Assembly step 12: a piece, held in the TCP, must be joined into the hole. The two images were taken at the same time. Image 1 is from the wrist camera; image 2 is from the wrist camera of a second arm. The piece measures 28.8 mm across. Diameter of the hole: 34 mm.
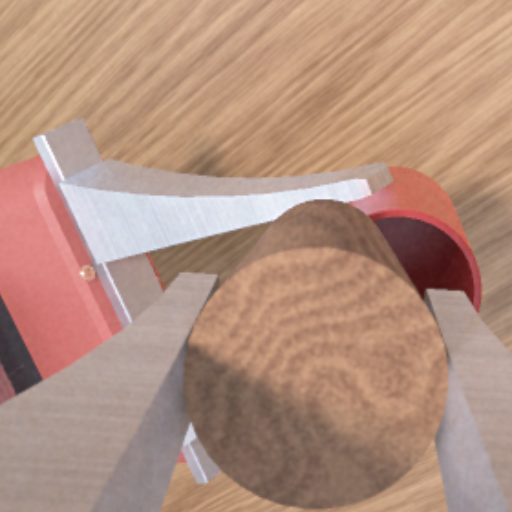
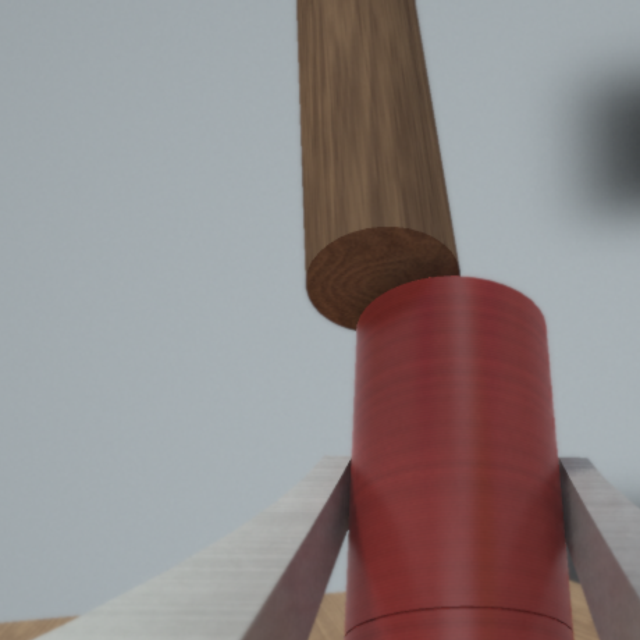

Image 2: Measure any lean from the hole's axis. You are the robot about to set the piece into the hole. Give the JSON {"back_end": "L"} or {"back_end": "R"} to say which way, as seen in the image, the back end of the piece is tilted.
{"back_end": "L"}

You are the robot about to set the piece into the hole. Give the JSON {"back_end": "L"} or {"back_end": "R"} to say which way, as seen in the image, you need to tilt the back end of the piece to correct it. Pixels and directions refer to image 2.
{"back_end": "R"}

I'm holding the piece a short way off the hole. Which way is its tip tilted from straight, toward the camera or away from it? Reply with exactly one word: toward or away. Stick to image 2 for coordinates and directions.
toward

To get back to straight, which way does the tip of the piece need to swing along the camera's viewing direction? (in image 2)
Away from the camera

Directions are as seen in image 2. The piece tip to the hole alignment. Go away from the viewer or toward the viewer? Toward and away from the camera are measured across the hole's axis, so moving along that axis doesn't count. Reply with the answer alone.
Away

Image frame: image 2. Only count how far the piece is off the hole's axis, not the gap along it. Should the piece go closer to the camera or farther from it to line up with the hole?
Farther

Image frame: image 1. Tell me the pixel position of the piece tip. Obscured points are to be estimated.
[323, 264]

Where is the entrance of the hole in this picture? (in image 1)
[397, 291]

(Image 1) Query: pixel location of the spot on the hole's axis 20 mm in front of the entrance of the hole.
[400, 315]

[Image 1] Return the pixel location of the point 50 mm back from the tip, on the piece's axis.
[321, 292]

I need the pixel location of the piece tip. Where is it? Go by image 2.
[383, 283]

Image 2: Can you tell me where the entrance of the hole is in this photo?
[451, 334]

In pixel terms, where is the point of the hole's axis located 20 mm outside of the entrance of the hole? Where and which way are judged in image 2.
[449, 254]

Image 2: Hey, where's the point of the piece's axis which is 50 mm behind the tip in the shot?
[366, 112]

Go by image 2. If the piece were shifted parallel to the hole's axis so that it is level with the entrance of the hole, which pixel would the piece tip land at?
[383, 296]

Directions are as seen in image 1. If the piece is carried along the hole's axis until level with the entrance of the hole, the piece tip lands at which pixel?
[324, 261]

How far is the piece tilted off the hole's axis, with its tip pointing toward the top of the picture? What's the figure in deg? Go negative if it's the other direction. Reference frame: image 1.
-7

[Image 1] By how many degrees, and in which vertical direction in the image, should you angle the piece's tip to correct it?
7° up
